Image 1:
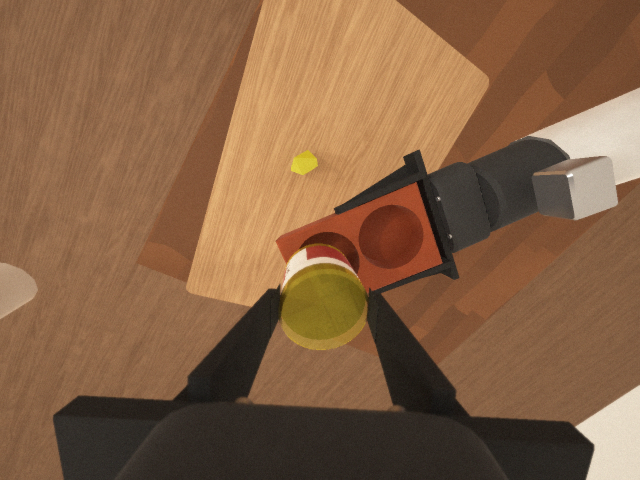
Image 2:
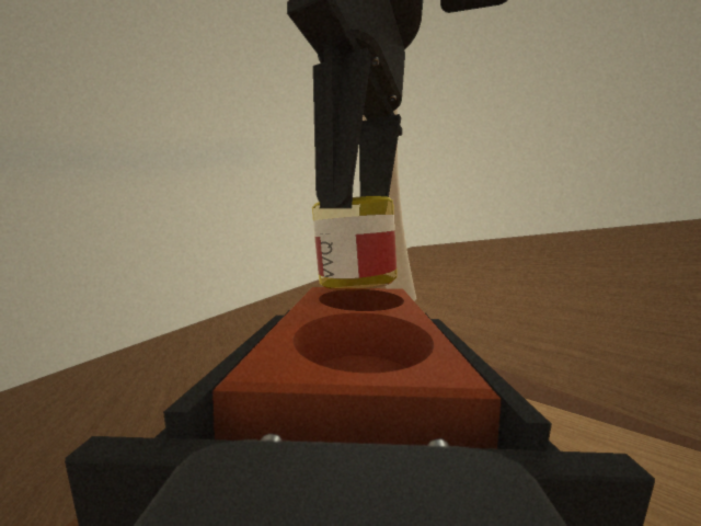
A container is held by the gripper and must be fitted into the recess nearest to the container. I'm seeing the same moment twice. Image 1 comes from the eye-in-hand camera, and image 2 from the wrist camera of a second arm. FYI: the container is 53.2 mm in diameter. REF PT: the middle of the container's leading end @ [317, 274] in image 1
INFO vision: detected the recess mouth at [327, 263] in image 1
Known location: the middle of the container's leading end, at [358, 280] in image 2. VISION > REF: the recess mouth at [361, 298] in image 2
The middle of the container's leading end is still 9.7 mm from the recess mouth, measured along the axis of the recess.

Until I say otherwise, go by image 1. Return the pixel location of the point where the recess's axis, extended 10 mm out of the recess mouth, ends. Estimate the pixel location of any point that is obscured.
[328, 267]
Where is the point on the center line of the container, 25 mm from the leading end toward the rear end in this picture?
[320, 289]
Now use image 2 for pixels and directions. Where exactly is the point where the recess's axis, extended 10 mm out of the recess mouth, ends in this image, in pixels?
[361, 283]
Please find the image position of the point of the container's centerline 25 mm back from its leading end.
[355, 244]
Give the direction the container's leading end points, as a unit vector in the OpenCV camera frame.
[0.08, 0.99, 0.14]
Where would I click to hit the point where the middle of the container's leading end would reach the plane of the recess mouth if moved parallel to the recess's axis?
[357, 294]
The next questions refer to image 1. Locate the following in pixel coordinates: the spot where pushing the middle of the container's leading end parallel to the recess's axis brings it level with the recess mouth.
[317, 270]
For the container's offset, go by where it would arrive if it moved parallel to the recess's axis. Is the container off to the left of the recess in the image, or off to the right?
It's off to the left.
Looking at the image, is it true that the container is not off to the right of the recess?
Yes
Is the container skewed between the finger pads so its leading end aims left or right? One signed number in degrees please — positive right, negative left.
-8
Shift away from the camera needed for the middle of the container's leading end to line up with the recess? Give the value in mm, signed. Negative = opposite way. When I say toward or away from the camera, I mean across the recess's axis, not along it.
-5
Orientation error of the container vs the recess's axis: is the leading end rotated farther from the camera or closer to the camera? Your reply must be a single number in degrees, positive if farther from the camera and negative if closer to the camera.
-4
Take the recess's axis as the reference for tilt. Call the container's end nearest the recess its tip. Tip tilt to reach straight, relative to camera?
4° away from the camera.
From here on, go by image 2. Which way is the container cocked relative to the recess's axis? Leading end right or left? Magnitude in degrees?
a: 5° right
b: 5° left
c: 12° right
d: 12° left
a
